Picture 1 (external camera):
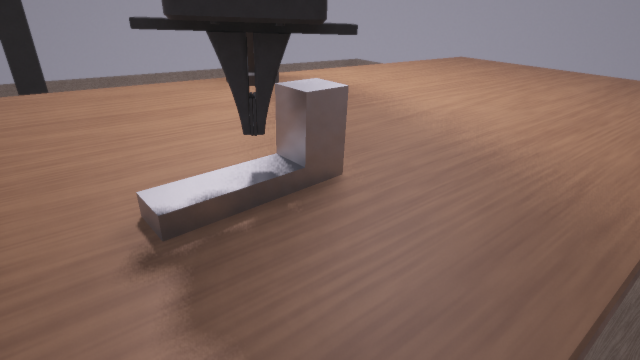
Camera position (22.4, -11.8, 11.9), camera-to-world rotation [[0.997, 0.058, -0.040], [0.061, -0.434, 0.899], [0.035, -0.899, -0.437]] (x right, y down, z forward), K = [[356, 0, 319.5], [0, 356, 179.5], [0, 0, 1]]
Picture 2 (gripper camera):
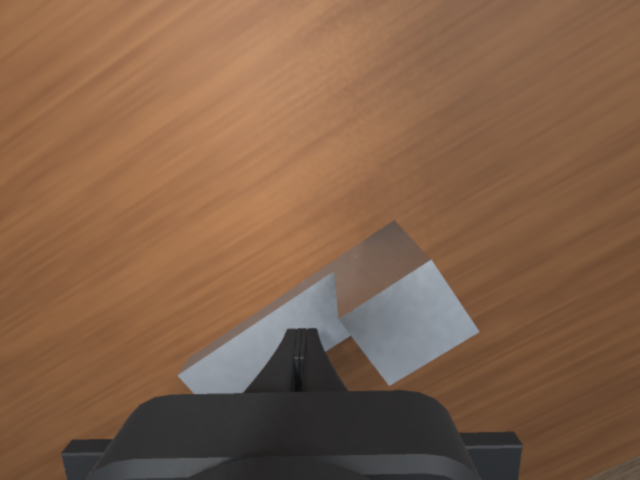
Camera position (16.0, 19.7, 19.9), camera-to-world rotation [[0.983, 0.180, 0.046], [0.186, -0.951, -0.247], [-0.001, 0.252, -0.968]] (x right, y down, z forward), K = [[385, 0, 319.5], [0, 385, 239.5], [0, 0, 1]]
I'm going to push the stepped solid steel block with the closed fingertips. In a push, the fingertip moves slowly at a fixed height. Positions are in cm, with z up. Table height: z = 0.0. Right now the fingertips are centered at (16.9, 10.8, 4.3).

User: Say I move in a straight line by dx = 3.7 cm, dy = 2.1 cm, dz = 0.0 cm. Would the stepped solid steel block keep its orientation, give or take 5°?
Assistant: Yes.

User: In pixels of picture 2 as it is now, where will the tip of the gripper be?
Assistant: (394, 318)

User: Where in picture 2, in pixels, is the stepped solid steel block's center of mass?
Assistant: (341, 311)
